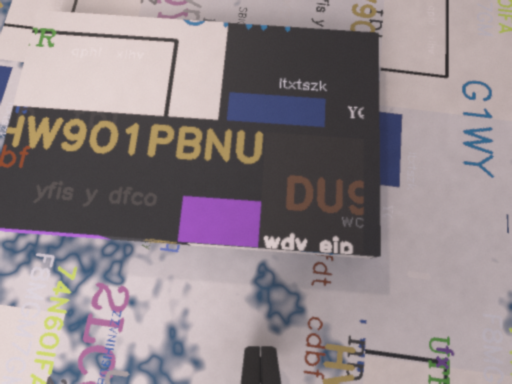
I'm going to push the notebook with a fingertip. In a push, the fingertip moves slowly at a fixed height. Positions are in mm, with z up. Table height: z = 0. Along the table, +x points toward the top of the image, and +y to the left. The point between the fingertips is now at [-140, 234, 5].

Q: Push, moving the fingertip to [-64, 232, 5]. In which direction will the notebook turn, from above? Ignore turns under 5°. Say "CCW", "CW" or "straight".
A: CCW
